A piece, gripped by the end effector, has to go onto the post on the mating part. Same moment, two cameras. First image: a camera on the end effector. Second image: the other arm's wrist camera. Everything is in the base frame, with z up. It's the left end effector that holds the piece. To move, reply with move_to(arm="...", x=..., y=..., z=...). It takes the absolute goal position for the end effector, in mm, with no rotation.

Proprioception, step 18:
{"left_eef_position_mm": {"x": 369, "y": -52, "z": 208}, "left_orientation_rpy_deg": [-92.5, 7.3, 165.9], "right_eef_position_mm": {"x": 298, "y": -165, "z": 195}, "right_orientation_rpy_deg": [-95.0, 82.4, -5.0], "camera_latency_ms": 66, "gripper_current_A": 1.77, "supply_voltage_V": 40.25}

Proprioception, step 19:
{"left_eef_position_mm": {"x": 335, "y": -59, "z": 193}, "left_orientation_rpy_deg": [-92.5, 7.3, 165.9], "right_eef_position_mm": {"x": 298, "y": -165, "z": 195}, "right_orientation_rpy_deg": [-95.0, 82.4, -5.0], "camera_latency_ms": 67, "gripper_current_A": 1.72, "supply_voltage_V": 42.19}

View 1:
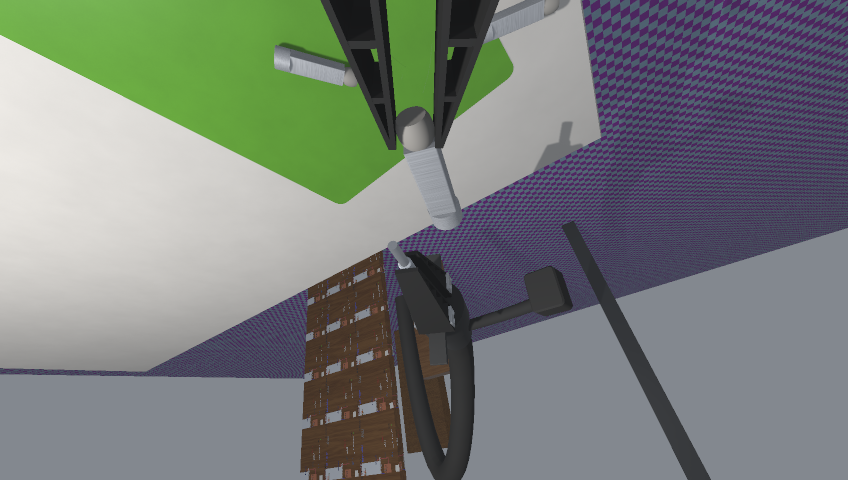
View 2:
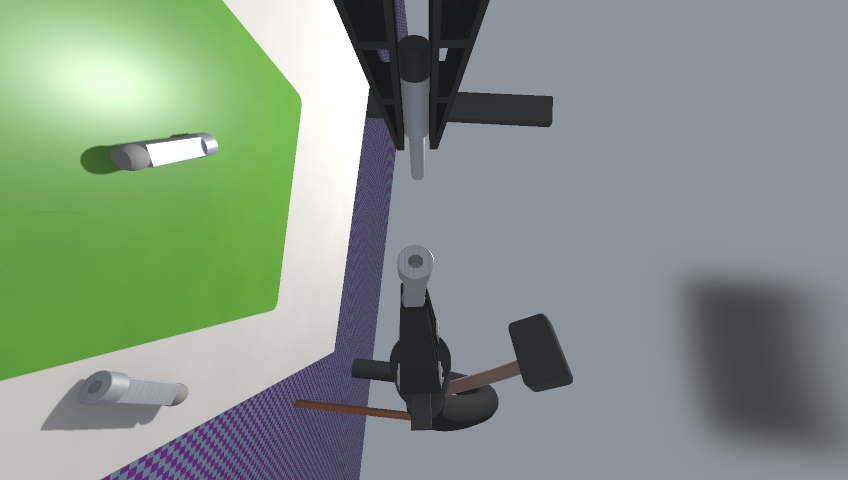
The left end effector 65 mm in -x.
move_to(arm="left", x=270, y=-59, z=193)
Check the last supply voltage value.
42.19 V
